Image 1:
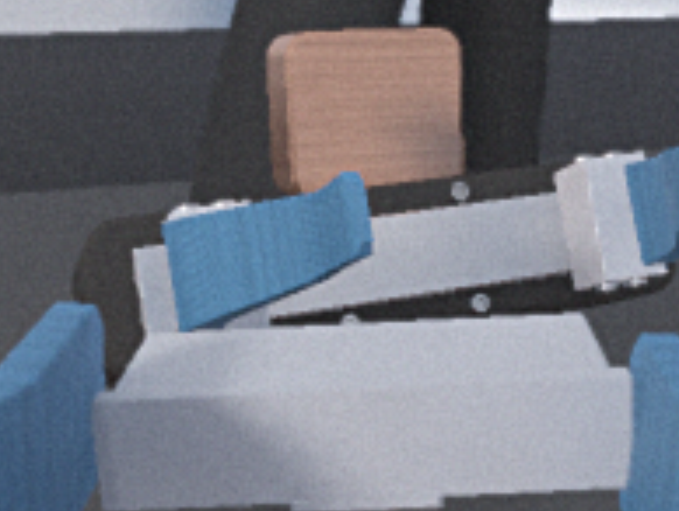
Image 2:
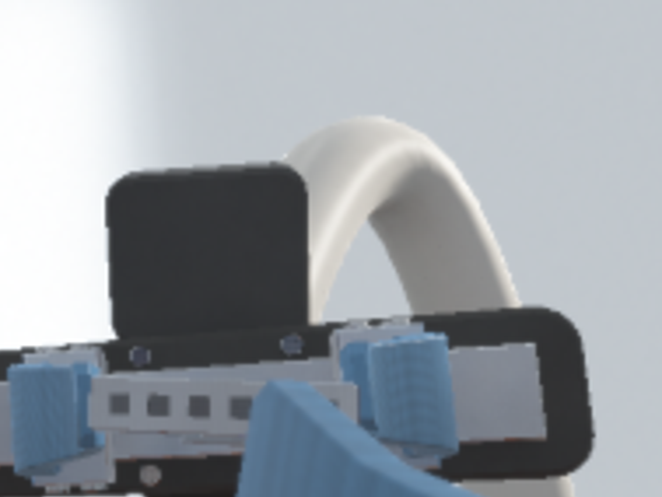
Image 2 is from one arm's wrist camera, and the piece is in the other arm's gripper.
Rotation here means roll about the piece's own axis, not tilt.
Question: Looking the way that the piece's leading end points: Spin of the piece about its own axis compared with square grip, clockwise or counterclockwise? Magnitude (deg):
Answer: 6° counterclockwise

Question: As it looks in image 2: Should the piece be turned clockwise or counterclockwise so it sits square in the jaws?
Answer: counterclockwise

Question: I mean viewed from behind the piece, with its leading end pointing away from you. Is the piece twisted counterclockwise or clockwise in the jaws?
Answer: counterclockwise

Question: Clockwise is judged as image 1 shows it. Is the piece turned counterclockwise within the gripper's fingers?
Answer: yes
